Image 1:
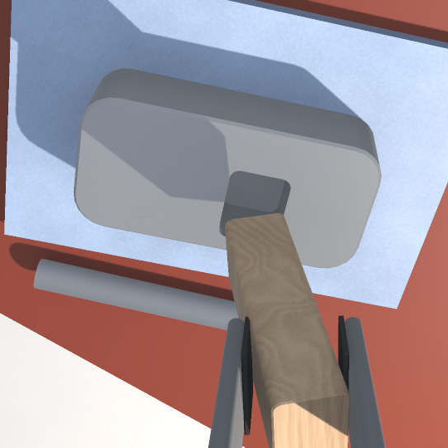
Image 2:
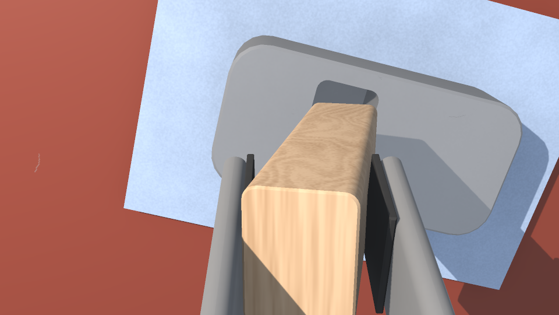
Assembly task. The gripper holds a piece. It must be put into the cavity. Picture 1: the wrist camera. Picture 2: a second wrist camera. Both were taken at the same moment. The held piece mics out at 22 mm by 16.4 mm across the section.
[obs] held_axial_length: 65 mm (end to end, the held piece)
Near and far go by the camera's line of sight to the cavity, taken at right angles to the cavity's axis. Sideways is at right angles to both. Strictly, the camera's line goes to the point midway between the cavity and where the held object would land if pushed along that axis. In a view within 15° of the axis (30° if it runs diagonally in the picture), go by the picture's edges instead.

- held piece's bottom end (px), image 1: (256, 247)
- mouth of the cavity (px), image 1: (254, 209)
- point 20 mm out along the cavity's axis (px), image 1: (251, 247)
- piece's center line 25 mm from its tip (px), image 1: (273, 307)
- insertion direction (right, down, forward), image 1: [0.04, -0.55, 0.84]
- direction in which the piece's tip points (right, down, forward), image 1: [-0.18, -0.58, 0.80]
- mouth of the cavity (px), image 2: (339, 124)
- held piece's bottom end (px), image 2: (342, 146)
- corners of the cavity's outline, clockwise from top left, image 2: (319, 77), (381, 93), (357, 169), (298, 155)
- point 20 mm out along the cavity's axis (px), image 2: (347, 146)
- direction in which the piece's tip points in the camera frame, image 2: [0.21, -0.27, 0.94]
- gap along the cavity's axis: 20.0 mm
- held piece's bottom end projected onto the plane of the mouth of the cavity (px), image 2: (334, 124)
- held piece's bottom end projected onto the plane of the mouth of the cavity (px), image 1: (258, 209)

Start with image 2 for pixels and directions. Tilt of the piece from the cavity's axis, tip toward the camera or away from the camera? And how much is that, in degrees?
away, 8°

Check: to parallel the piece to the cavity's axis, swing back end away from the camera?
yes

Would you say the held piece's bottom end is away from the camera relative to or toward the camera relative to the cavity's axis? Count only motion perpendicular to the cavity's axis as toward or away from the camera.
toward

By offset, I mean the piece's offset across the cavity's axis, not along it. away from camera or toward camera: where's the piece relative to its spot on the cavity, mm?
toward camera, 0.7 mm

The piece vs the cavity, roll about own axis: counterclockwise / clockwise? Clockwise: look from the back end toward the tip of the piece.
counterclockwise
